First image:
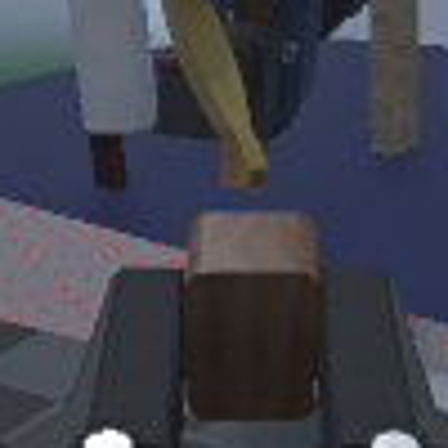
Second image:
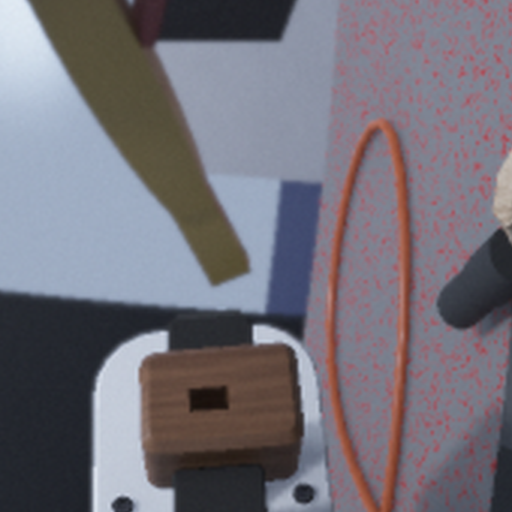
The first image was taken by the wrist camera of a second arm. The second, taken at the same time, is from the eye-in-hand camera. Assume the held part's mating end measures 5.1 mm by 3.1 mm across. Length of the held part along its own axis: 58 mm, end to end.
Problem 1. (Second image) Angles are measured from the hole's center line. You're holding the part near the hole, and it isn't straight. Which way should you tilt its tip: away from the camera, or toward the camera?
away

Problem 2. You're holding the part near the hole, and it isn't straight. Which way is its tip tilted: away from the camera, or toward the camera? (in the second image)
toward

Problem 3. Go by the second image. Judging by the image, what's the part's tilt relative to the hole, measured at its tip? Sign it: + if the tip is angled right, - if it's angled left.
22°

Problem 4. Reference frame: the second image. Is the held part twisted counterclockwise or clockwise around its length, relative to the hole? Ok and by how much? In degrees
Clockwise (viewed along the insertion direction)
Counterclockwise, 4°

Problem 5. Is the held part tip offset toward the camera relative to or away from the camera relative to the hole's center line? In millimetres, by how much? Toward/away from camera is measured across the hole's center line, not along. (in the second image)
0.0 mm
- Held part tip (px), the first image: (257, 178)
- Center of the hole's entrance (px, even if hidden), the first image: (257, 272)
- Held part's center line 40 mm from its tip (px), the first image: (191, 23)
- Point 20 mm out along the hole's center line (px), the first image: (257, 203)
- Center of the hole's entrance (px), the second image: (208, 398)
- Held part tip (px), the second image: (231, 272)
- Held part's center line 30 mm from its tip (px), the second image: (119, 72)
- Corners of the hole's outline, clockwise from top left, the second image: (188, 388), (227, 385), (229, 409), (189, 412)
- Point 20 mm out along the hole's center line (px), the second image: (206, 332)
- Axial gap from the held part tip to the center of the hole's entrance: 34.5 mm
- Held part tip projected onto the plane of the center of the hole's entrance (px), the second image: (231, 398)
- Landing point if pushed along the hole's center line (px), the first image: (258, 291)
